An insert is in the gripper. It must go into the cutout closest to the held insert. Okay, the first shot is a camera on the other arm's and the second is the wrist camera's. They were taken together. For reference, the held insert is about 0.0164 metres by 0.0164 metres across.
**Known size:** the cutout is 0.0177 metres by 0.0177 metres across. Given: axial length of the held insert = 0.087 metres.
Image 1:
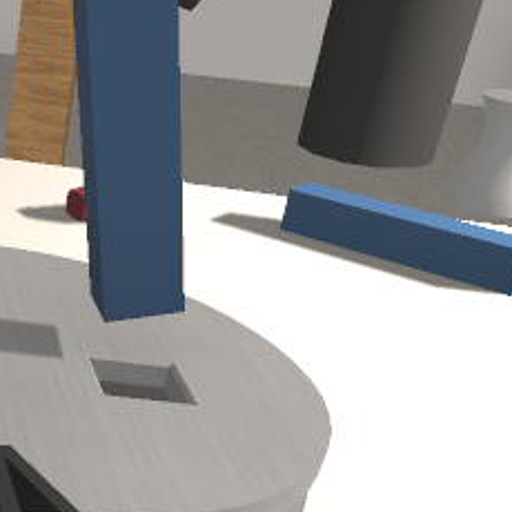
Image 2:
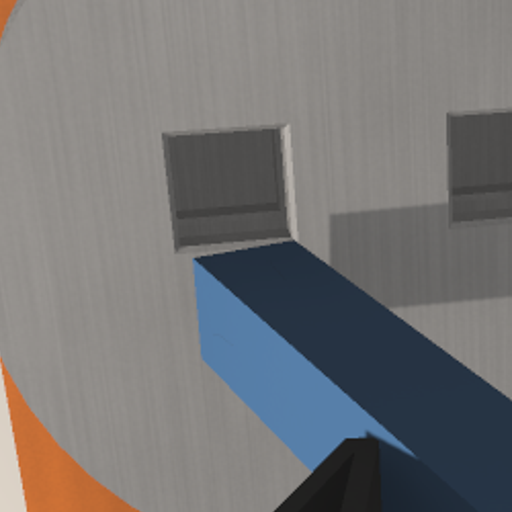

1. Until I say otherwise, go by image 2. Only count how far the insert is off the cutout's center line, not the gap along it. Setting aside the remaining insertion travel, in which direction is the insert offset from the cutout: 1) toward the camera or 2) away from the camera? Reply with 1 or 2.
2

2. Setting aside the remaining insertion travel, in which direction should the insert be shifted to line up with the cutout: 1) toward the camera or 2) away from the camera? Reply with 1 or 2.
1

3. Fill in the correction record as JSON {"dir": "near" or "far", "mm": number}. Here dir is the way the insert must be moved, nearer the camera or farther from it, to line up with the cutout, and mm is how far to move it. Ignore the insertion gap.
{"dir": "near", "mm": 14.1}

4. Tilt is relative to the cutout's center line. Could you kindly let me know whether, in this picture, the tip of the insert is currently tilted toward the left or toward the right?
The tip is tilted toward the left.

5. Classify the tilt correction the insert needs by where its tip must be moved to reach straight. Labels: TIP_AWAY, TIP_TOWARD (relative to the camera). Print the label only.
TIP_AWAY
